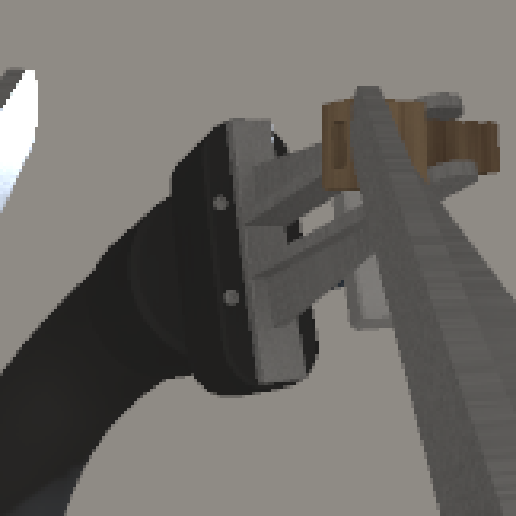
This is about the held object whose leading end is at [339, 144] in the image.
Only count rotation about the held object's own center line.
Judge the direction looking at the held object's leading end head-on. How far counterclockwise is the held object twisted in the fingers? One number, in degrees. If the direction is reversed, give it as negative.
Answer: -15
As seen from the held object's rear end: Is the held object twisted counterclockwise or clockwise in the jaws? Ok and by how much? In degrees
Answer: Counterclockwise, 15 degrees
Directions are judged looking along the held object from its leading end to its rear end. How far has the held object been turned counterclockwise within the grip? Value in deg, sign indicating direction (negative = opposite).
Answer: -15
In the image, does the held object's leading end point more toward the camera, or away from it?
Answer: Toward
